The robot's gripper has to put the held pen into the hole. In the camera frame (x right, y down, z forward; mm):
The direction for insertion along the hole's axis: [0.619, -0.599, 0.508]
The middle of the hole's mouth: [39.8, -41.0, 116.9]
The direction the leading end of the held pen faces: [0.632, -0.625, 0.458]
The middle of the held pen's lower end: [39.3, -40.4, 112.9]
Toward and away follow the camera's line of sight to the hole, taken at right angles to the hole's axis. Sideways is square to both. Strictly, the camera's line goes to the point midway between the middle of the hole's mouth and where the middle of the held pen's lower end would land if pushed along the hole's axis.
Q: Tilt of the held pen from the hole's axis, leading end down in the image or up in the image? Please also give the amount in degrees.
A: 0.7° up
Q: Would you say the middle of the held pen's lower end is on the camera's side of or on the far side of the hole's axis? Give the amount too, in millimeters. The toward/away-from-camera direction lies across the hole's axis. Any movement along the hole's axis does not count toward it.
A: 3.1 mm to the camera's side
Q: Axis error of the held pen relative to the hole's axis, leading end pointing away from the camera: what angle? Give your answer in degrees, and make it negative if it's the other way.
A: -3.3
